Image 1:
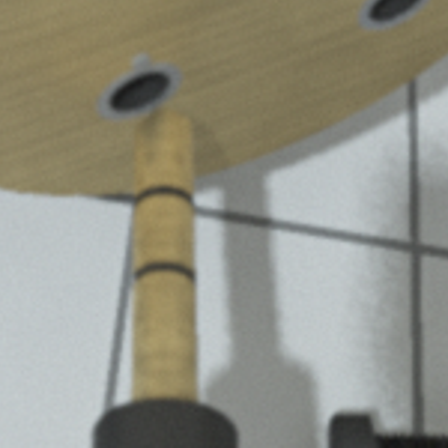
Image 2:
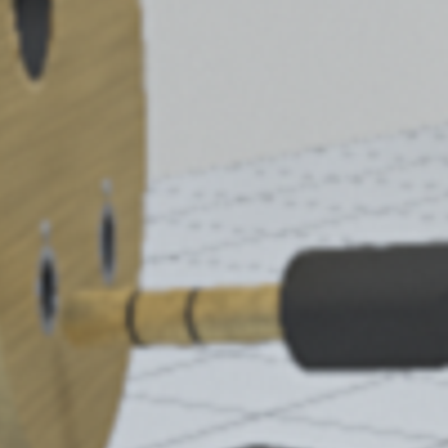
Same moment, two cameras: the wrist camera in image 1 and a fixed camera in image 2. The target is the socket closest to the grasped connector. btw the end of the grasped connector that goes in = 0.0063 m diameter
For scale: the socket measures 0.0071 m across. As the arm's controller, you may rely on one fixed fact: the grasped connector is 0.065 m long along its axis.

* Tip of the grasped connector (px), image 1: (164, 122)
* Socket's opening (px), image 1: (139, 91)
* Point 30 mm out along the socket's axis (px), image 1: (250, 398)
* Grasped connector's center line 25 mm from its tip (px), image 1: (164, 375)
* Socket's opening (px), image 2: (47, 290)
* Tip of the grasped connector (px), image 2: (72, 321)
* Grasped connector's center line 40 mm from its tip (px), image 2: (393, 307)
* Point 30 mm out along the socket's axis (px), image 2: (321, 292)
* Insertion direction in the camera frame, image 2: [-1.00, -0.02, 0.08]
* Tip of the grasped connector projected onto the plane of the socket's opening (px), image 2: (53, 321)
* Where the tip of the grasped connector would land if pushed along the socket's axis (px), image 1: (157, 104)
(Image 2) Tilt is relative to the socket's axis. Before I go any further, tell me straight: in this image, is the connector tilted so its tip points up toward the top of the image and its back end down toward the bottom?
No
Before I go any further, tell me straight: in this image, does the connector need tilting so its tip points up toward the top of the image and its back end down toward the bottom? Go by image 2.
Yes
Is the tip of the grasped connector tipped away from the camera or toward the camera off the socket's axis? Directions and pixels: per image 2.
Away
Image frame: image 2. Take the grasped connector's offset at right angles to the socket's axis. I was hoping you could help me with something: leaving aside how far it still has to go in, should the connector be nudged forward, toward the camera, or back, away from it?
forward
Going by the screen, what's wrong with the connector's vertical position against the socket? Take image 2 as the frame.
It's low
